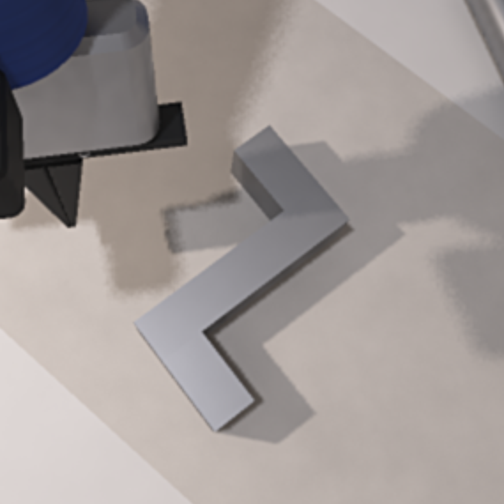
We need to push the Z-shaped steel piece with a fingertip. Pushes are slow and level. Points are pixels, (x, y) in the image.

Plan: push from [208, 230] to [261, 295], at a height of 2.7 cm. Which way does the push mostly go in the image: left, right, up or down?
down

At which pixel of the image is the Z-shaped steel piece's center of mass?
[241, 276]

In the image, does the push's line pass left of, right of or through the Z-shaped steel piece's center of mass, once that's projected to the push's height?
Through it

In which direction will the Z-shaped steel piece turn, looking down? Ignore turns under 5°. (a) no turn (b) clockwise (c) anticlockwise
a
